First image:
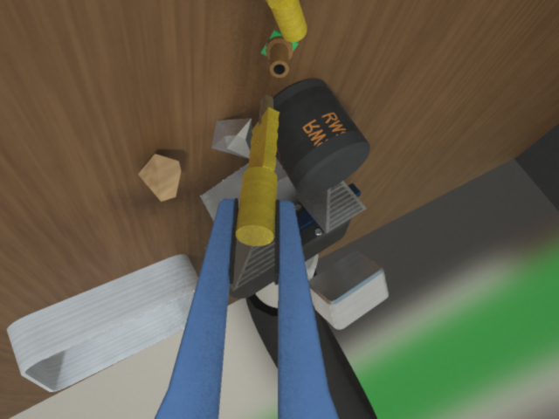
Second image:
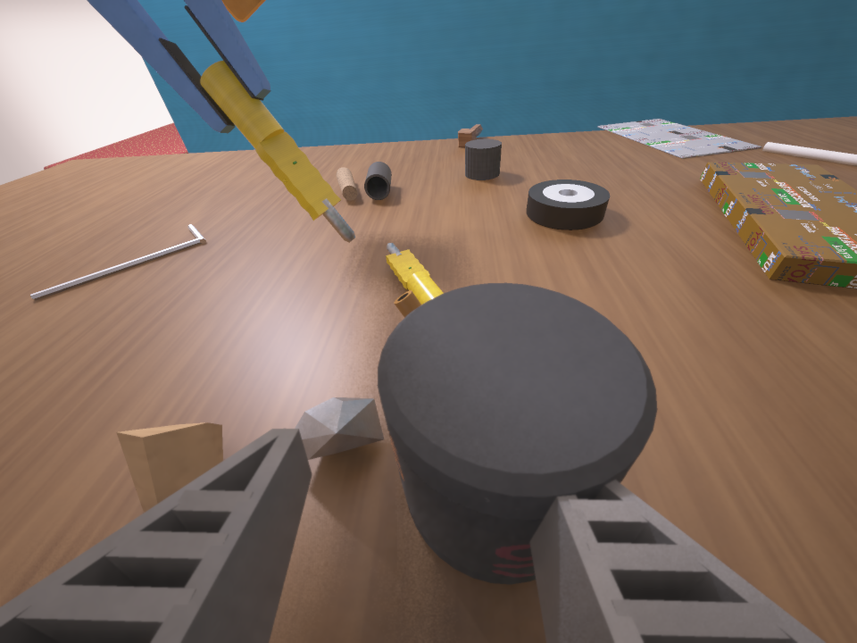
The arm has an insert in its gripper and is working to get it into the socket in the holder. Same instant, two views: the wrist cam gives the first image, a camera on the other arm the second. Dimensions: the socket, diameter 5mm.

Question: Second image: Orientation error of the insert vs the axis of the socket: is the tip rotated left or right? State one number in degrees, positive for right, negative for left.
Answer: 3
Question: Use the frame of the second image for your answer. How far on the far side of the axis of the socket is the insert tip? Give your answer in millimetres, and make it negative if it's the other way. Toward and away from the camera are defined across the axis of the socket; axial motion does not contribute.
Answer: 6.2
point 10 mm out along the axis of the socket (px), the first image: [279, 83]
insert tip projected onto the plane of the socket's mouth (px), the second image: [395, 298]
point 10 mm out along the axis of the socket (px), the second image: [386, 274]
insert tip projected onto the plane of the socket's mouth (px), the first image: [268, 58]
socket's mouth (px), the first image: [279, 69]
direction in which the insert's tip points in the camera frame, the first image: [0.05, -0.79, 0.61]
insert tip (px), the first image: [267, 98]
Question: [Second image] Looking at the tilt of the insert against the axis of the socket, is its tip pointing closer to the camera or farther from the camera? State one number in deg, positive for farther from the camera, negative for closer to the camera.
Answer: 1
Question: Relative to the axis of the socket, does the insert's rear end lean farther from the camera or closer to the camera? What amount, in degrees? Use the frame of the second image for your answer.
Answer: 1° closer
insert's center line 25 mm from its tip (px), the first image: [263, 146]
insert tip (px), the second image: [352, 240]
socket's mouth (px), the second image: [402, 297]
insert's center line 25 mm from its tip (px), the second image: [302, 179]
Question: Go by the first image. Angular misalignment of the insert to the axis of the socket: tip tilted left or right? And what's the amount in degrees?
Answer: 2° right
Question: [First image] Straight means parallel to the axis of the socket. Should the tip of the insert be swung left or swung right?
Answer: It should be swung left.
